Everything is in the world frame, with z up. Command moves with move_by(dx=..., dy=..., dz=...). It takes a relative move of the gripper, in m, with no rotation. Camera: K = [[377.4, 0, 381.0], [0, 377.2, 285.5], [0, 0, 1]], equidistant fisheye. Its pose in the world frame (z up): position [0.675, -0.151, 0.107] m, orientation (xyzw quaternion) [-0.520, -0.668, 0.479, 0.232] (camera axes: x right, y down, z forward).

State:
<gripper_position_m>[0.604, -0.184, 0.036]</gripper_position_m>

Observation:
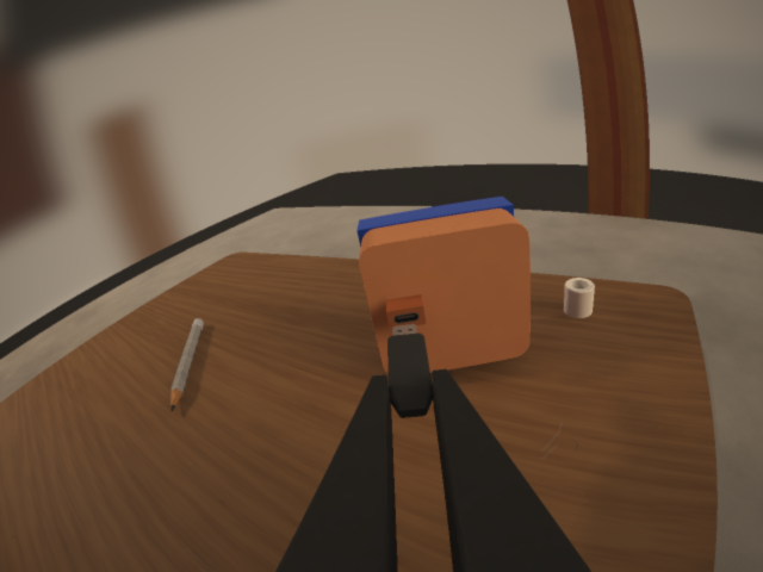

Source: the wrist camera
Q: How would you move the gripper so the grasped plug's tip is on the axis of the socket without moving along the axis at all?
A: move_by(dx=0.000, dy=0.001, dz=-0.003)
